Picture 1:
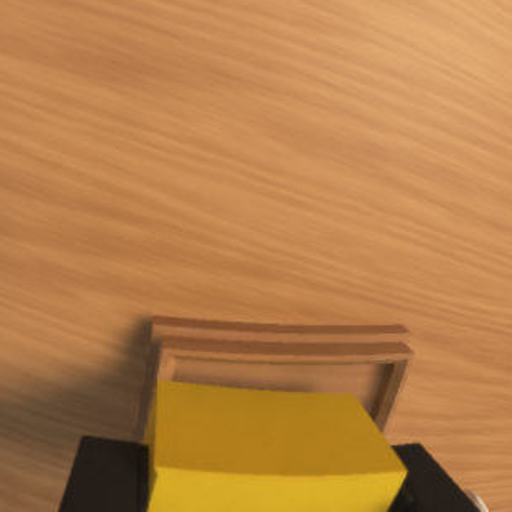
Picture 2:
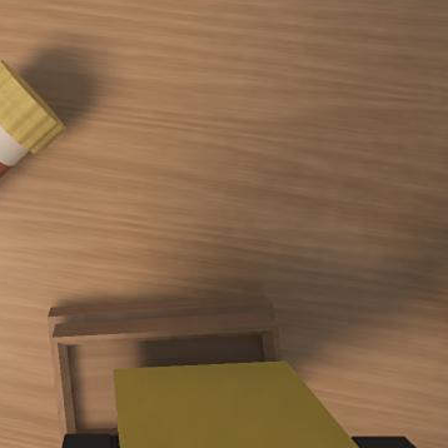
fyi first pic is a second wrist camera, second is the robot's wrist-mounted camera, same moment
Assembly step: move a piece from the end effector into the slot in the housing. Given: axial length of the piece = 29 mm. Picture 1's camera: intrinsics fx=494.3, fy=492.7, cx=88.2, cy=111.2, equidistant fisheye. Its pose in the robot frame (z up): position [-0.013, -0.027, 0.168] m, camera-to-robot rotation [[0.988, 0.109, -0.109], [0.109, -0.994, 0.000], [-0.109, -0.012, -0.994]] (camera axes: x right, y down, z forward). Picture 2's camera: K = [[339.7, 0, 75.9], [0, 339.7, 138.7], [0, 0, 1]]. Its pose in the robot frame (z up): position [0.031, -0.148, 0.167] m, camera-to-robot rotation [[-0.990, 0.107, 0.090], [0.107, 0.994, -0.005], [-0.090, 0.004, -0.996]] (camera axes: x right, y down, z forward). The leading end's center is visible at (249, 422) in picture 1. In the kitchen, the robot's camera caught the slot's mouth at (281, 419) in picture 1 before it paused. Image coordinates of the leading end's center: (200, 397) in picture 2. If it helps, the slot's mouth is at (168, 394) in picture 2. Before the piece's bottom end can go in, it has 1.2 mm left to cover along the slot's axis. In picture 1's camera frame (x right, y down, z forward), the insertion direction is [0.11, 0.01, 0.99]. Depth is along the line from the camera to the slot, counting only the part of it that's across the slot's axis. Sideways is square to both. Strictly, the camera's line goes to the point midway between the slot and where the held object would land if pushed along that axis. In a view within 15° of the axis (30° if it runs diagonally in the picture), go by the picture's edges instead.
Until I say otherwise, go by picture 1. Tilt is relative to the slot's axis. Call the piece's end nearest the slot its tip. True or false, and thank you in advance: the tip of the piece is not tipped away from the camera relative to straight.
False

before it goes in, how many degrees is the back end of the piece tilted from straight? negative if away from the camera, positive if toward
+3°

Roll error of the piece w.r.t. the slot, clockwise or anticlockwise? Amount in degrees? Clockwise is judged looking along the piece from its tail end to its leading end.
2° clockwise

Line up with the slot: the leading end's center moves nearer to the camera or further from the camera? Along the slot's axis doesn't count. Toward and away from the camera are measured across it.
Further

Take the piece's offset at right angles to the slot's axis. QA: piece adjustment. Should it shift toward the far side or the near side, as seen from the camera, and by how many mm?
Far side, 3.5 mm
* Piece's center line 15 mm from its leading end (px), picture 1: (260, 466)
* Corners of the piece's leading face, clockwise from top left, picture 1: (161, 381), (347, 394), (325, 453), (146, 441)
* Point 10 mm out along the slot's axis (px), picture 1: (293, 447)
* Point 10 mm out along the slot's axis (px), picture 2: (176, 429)
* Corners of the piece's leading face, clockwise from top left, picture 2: (116, 369), (281, 362), (285, 424), (121, 430)
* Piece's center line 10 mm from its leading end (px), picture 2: (215, 435)
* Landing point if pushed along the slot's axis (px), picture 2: (198, 393)
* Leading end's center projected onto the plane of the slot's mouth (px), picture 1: (248, 419)

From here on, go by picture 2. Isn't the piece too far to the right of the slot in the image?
Yes
